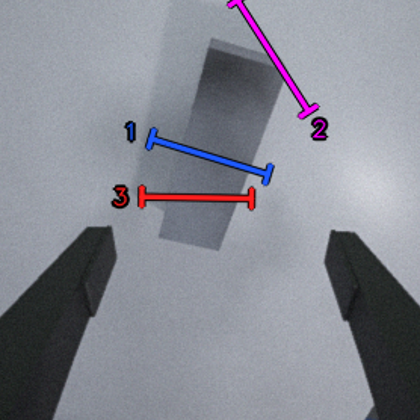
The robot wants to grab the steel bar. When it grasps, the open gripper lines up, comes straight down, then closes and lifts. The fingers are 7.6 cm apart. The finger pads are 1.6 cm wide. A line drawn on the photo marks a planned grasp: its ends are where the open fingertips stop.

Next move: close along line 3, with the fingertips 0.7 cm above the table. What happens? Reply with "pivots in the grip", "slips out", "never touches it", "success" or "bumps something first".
pivots in the grip
